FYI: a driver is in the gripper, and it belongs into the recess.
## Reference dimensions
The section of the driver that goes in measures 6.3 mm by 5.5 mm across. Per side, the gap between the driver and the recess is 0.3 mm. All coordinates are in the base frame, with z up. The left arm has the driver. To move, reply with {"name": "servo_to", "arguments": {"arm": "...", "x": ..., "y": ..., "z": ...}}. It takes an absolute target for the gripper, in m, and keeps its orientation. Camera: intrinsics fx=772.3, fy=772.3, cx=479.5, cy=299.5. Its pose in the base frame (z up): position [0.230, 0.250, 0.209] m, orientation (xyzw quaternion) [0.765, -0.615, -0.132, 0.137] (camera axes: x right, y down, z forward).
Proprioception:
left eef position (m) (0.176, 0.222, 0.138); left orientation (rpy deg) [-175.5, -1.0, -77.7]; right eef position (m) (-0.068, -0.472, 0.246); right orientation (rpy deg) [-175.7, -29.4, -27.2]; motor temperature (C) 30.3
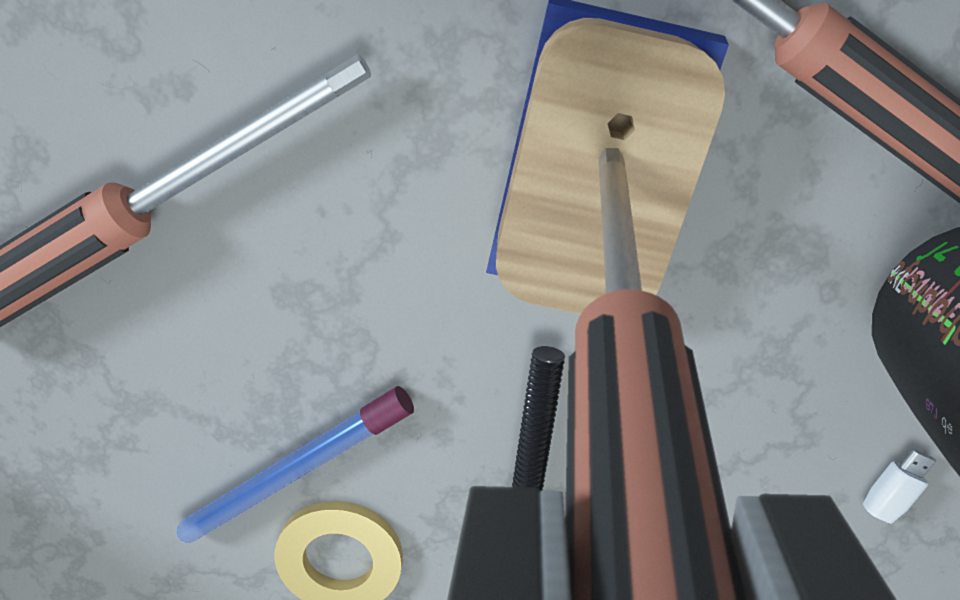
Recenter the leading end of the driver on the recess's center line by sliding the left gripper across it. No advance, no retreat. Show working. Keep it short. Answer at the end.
Now at (0.176, 0.222, 0.138)
Move by (0.008, 0.000, 0.001)
x: 0.176 + 0.008 = 0.184
y: 0.222 + 0.000 = 0.222
z: 0.138 + 0.001 = 0.139
Answer: {"name": "servo_to", "arguments": {"arm": "left", "x": 0.184, "y": 0.222, "z": 0.139}}
